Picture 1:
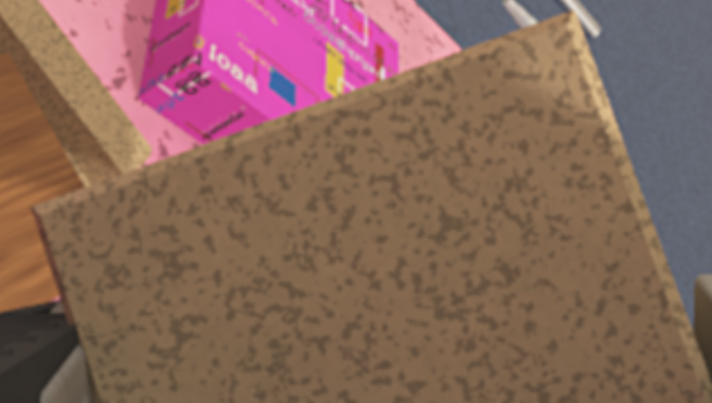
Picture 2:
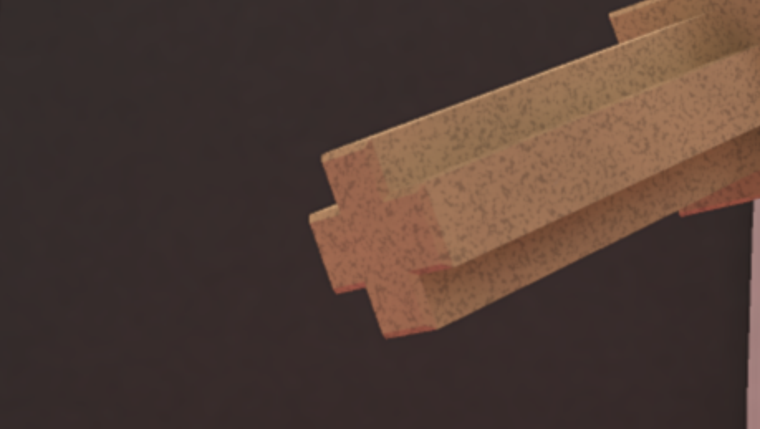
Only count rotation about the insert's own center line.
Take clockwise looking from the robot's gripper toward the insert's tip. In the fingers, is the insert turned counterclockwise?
yes
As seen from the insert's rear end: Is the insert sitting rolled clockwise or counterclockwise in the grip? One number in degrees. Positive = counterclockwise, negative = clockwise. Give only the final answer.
19
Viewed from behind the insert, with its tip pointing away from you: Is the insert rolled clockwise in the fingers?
no
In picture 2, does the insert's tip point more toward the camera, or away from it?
toward
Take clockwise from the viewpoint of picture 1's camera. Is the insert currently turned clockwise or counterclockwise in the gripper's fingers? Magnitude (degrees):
19° counterclockwise
